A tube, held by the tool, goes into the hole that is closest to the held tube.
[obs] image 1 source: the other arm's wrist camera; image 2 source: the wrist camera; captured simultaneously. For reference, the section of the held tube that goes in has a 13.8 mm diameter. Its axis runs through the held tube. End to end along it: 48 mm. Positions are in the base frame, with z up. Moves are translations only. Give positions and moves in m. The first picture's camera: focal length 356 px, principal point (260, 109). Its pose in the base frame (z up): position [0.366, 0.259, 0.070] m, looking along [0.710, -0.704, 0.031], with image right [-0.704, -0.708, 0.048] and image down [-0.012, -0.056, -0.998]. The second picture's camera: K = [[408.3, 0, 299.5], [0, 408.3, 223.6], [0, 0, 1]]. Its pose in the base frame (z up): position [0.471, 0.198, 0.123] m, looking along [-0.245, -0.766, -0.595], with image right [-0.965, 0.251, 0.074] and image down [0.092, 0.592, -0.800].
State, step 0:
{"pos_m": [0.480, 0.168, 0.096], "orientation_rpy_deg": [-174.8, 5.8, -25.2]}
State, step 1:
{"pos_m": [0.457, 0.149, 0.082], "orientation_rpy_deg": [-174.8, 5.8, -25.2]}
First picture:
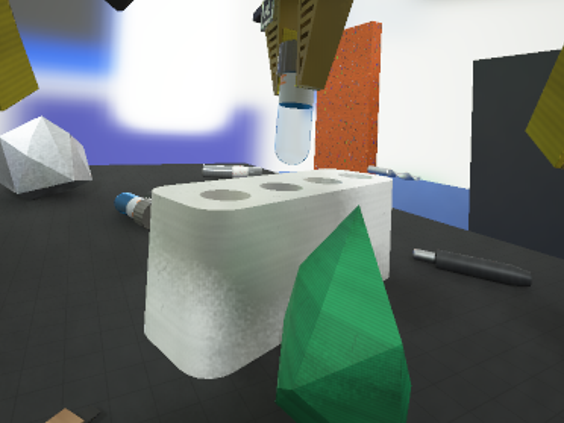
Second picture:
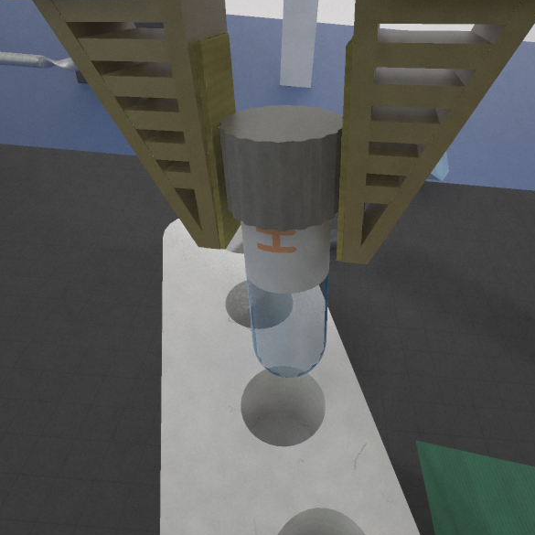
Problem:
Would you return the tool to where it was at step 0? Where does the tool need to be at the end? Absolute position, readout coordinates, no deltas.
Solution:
[0.480, 0.168, 0.096]
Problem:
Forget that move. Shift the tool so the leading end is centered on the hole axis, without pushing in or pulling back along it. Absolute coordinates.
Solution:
[0.459, 0.152, 0.082]
